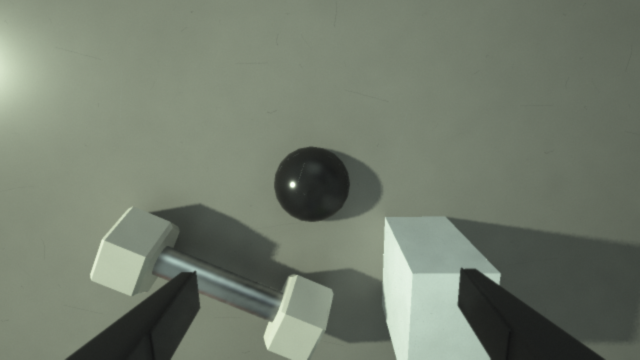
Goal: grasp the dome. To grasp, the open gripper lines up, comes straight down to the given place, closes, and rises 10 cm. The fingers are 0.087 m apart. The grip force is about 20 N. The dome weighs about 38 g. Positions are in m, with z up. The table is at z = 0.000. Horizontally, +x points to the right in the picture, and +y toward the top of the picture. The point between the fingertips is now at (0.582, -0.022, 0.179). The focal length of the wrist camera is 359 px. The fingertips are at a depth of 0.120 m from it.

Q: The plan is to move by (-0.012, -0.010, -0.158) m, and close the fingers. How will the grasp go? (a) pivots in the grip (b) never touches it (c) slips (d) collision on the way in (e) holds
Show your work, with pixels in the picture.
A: Open fingertips: (254, 191) and (367, 190)
Their height above the table: 0.021 m
Way in: clear.
The fingers overlap it by 0.010 m from their tips.
They meet a corner or a slope.
That's too steep for friction to hold.
Answer: c
